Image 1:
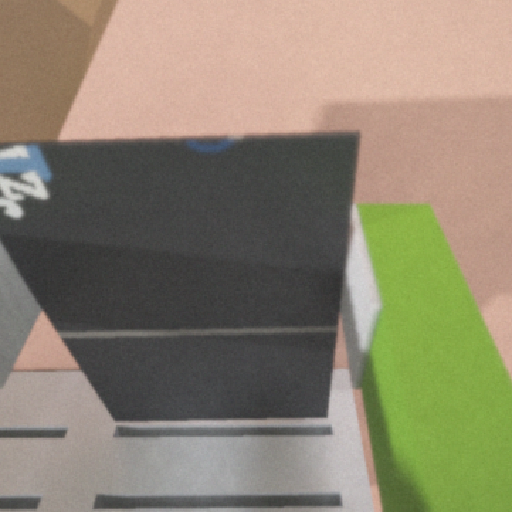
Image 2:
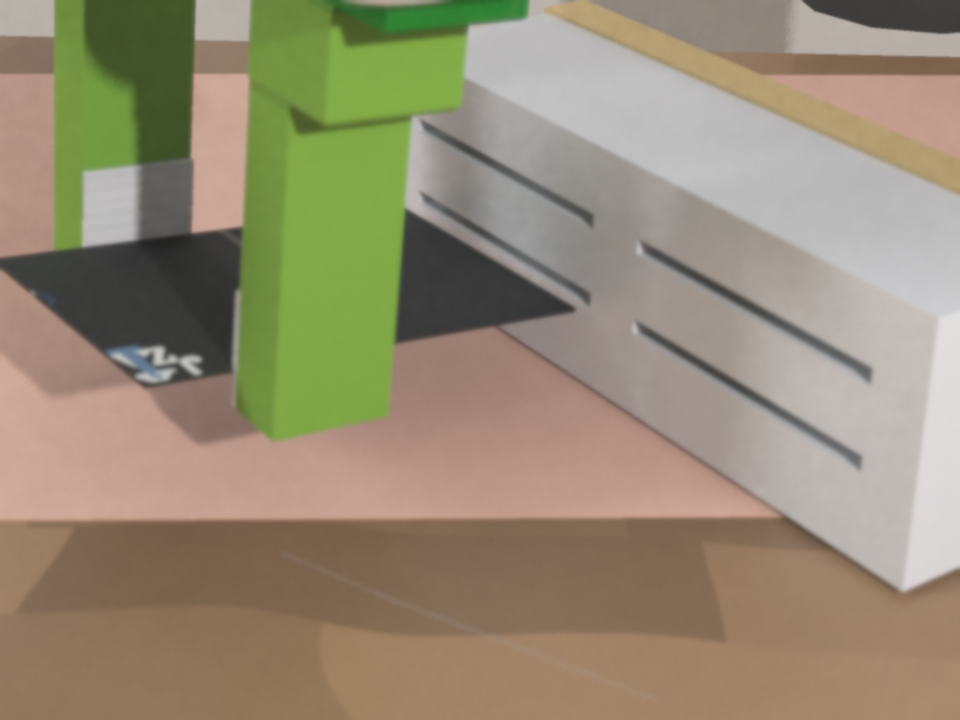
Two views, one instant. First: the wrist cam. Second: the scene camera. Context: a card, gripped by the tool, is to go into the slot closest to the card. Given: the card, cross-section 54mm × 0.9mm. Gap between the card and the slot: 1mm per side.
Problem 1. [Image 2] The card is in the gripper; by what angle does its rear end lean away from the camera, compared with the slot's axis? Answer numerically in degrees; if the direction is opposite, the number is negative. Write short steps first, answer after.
If it were straight, the card would be seen about 59° from end-on
It's seen about 53° from end-on
Its rear end leans 59 - 53 = 6° closer to the camera, so its tip points farther from the camera
Answer: -6
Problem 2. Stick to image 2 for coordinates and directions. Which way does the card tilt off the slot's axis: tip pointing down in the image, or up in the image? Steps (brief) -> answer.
Tip at [485, 256]
50 mm back along its center line: [255, 291]
If it were straight, that would be at [249, 321]
The difference has a component of 28.1 px up in the image
At about 5.79 px/mm, that's 28.1 / 5.79 = 4.9 mm
Its rear end leans asin(4.9 / 50) = 6° that way, so its tip points down in the image
Answer: Down
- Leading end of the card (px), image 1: [220, 418]
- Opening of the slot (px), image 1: [224, 430]
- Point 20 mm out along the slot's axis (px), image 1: [219, 384]
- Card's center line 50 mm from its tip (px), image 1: [190, 303]
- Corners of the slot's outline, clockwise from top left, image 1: [116, 425], [332, 423], [333, 435], [113, 437]
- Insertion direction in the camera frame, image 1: [0.00, 0.86, 0.52]
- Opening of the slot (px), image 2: [499, 245]
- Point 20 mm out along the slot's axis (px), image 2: [410, 270]
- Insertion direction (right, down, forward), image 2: [0.82, -0.26, 0.51]
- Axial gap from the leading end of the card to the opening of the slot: 3.7 mm
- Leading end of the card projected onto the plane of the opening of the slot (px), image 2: [501, 251]
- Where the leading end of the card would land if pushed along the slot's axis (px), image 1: [221, 426]
